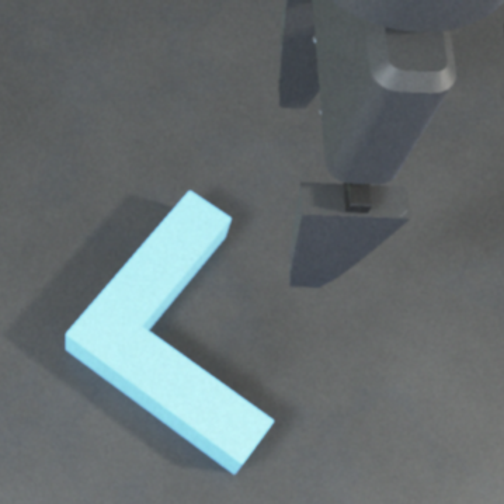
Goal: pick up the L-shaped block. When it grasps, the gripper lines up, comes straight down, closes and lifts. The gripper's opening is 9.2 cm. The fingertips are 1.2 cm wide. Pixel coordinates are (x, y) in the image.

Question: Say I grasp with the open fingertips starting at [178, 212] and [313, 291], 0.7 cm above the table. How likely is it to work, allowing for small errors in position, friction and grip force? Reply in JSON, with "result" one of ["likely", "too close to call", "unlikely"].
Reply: {"result": "too close to call"}
